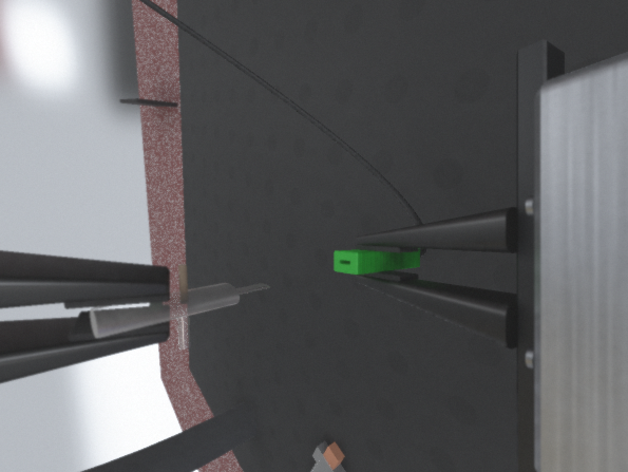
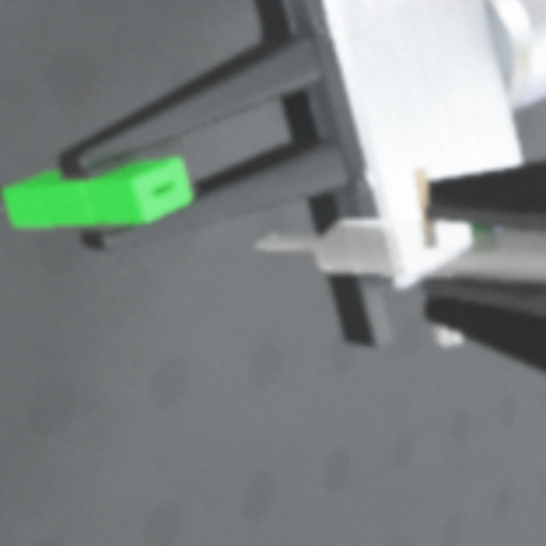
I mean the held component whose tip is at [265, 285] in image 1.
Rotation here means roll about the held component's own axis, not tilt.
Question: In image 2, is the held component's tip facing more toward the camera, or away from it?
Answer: away

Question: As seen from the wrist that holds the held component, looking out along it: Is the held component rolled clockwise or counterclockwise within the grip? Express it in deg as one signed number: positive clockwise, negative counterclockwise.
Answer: -15

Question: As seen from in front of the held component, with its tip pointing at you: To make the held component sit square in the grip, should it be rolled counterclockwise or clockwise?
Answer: counterclockwise

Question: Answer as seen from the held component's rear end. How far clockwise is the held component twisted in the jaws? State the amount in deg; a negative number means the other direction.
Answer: -15
